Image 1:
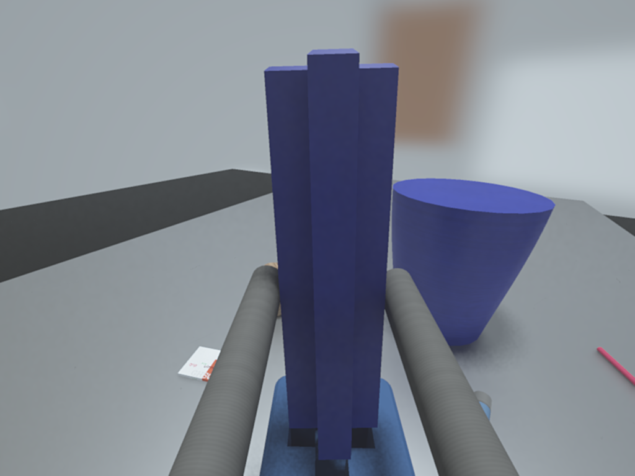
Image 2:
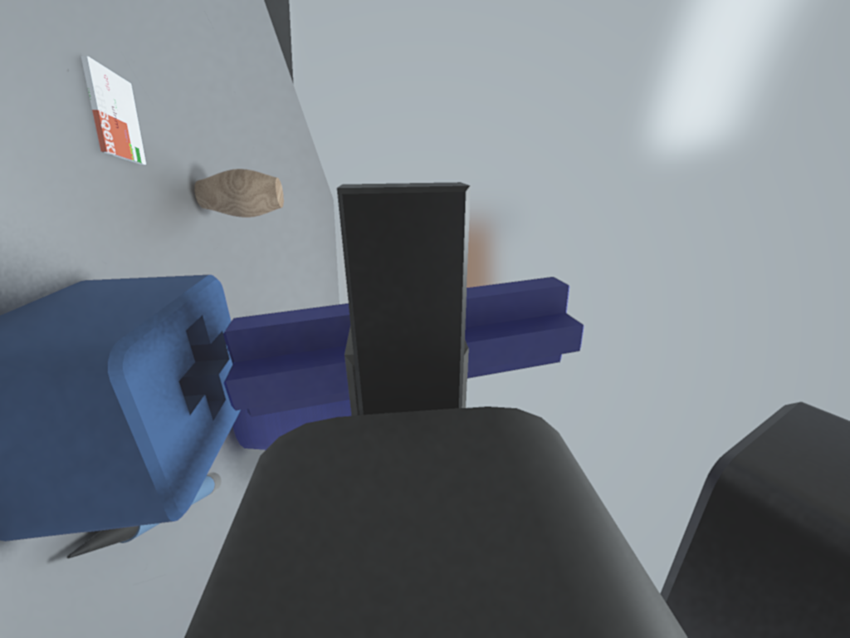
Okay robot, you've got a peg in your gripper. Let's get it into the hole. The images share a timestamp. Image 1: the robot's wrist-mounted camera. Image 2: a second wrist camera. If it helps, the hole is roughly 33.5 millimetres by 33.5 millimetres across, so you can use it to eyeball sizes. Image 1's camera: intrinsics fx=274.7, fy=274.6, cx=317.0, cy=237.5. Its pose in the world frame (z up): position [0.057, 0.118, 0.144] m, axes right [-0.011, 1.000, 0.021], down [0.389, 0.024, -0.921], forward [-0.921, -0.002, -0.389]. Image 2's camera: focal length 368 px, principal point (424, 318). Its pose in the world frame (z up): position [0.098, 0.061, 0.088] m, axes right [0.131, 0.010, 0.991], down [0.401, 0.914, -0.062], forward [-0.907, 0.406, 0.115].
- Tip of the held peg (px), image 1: (332, 417)
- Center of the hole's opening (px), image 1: (330, 431)
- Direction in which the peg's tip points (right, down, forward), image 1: [0.02, 0.95, 0.30]
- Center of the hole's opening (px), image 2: (207, 368)
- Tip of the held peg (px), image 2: (238, 368)
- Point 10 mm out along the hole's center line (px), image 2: (239, 366)
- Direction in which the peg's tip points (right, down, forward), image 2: [-0.97, 0.14, -0.18]
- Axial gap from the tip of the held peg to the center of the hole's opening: 10.0 mm
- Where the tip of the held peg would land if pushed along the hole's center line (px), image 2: (206, 371)
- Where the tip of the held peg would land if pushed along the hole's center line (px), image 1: (331, 433)
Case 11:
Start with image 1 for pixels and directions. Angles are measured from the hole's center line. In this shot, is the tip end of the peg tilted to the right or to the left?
It's tilted to the right.
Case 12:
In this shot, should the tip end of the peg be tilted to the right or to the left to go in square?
It should be tilted to the left.
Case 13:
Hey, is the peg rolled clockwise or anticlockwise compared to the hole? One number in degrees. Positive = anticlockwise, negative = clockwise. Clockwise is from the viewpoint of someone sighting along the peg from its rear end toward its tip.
0
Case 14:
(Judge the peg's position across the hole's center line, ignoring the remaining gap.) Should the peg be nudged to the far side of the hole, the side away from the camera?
Yes
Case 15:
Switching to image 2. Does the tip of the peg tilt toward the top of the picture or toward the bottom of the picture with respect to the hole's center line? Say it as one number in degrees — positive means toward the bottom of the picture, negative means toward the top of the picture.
5
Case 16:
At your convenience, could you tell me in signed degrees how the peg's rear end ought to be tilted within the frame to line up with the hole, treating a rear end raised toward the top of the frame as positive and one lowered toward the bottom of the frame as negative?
-5°
